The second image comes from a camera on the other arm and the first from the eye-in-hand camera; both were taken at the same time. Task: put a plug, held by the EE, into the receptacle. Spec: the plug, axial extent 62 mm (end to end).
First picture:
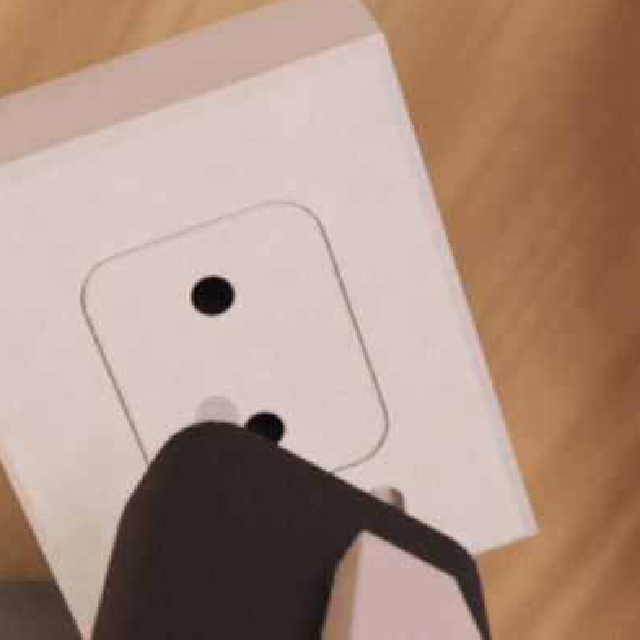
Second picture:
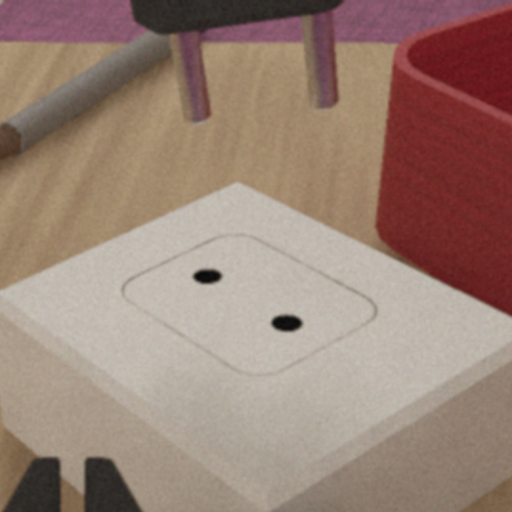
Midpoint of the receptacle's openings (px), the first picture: [239, 364]
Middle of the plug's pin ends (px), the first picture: [302, 458]
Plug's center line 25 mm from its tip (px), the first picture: [298, 601]
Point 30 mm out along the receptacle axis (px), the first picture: [264, 500]
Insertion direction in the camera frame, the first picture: [-0.10, -0.35, 0.93]
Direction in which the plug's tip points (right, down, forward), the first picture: [0.04, -0.31, 0.95]
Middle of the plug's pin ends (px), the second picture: [260, 112]
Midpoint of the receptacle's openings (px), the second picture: [245, 299]
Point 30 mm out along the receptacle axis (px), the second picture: [249, 127]
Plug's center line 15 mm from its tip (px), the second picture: [248, 14]
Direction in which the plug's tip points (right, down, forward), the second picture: [0.22, 0.73, 0.64]
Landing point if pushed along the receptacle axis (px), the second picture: [255, 280]
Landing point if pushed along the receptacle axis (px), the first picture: [270, 329]

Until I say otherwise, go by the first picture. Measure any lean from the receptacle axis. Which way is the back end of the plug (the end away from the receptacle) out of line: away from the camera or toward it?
Toward it

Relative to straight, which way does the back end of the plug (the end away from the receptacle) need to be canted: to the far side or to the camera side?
Far side

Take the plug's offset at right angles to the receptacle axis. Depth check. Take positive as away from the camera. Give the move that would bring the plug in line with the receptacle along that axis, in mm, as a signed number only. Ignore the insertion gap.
+3.7

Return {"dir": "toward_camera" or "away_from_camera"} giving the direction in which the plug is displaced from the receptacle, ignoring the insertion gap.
{"dir": "toward_camera"}

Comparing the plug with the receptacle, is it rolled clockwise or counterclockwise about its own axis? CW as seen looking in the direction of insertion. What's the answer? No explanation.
Counterclockwise

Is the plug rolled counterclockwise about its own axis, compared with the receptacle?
Yes

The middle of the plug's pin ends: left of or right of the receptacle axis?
Right

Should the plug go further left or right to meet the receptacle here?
left
